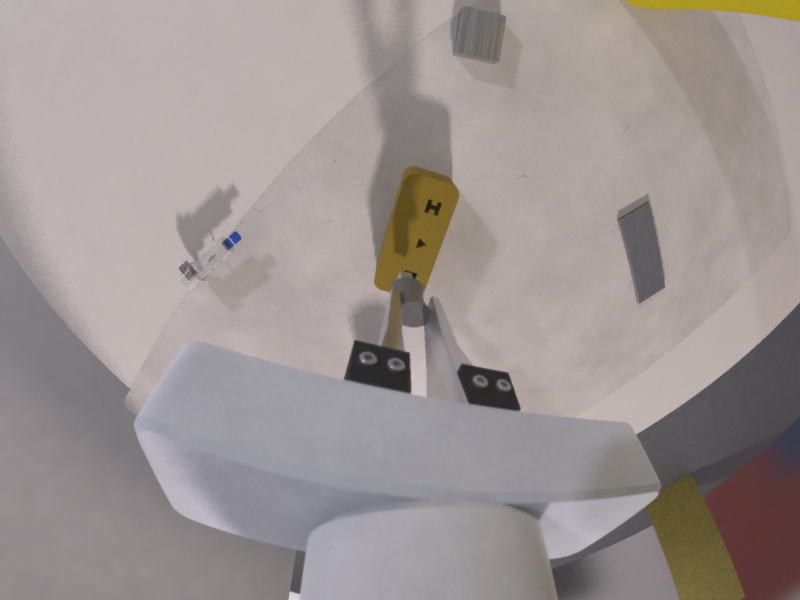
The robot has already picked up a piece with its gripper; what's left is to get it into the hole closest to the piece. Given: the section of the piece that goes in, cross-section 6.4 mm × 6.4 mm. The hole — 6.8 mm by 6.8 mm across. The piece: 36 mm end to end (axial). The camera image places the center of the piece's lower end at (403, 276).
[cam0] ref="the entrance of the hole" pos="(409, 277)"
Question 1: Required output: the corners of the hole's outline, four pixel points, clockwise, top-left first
(405, 270), (416, 273), (413, 284), (401, 281)
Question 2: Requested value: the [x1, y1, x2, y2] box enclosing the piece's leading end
[396, 270, 411, 283]
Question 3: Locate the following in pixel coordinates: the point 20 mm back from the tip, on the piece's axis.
(408, 296)
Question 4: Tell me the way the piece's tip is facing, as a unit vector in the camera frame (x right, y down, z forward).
[-0.10, -0.51, 0.85]
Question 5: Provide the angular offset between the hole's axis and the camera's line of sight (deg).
28 degrees
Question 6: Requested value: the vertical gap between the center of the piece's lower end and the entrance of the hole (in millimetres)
7.0 mm
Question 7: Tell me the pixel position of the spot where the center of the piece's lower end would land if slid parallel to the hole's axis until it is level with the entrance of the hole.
(403, 271)
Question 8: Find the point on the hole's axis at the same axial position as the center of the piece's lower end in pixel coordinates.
(409, 283)
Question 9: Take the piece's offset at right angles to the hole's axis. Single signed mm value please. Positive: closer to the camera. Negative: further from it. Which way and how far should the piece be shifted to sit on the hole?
-4.2
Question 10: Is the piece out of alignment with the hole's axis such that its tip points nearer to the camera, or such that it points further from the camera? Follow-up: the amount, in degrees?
Nearer, 1 degree
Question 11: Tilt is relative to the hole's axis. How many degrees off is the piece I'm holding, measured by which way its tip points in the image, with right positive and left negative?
-6°
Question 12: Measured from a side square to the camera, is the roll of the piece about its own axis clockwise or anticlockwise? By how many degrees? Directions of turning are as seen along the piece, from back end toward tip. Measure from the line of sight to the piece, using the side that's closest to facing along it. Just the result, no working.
Clockwise, 29 degrees
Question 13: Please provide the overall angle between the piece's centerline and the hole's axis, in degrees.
6 degrees
